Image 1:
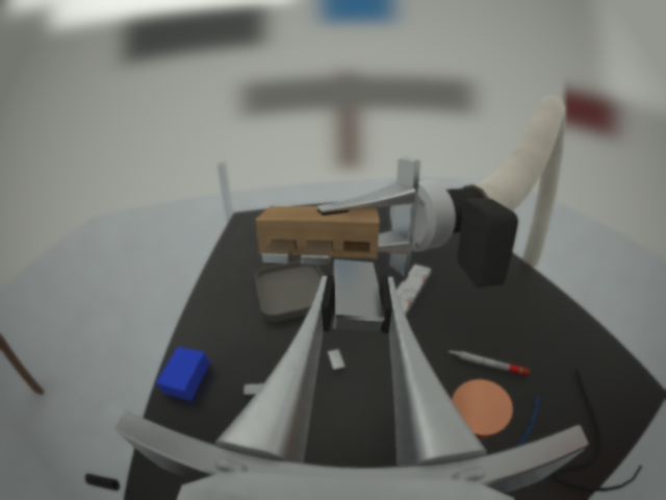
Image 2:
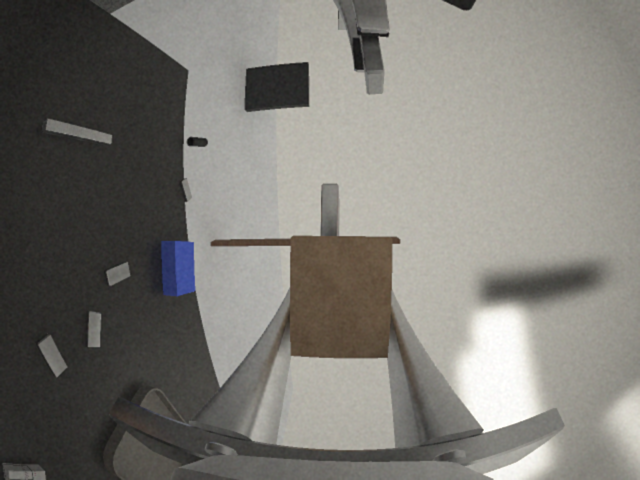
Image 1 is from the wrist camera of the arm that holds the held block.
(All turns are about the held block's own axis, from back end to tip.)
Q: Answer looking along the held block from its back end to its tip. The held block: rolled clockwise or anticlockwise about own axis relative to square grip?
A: Clockwise

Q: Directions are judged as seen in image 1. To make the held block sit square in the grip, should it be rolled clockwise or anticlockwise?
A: Anticlockwise

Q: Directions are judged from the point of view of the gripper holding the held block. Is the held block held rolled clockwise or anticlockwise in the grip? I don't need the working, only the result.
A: Clockwise
